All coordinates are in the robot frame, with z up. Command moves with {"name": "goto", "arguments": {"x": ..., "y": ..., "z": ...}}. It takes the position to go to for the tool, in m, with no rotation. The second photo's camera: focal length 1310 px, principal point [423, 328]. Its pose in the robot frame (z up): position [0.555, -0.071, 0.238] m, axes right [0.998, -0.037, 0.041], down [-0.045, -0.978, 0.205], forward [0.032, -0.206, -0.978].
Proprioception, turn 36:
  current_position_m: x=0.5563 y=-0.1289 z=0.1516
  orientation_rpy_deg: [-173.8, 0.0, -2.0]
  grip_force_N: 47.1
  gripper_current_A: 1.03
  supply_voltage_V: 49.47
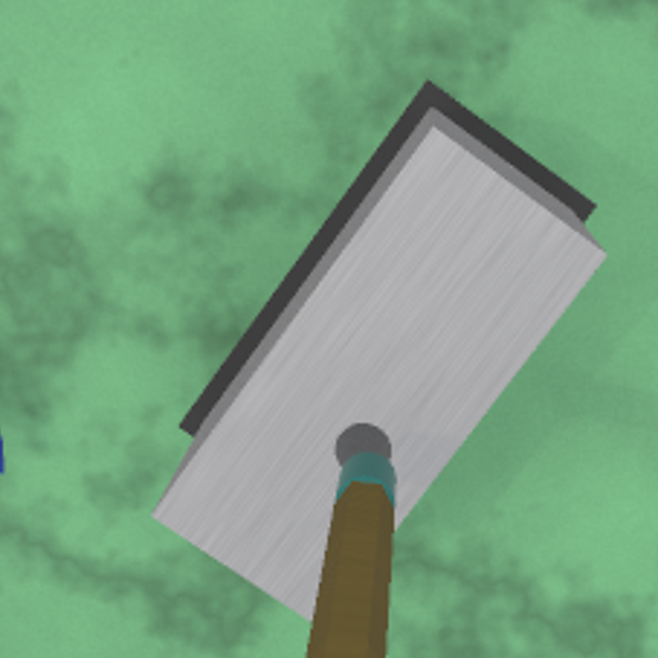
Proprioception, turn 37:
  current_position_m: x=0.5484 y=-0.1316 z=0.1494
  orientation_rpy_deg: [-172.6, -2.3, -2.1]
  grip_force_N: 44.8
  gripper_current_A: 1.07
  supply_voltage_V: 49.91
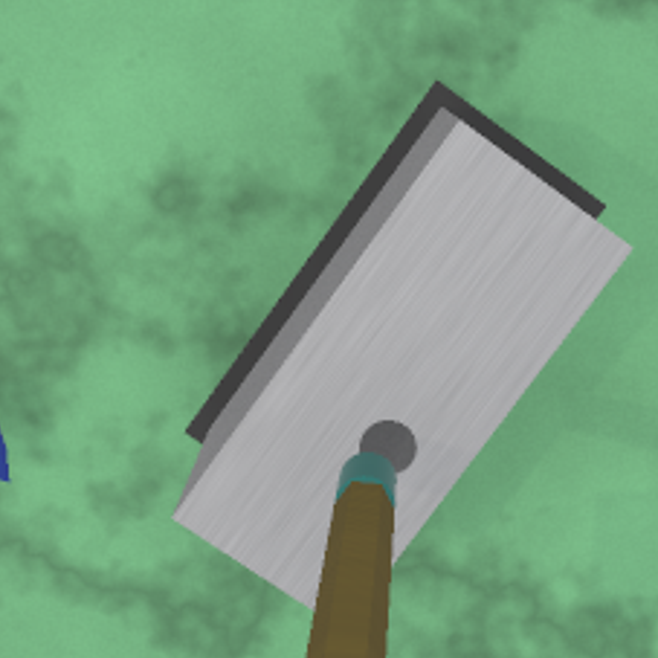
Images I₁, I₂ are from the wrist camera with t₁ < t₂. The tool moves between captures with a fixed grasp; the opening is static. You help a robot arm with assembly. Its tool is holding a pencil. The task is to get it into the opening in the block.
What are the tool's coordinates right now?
x=0.5484 y=-0.1316 z=0.1494
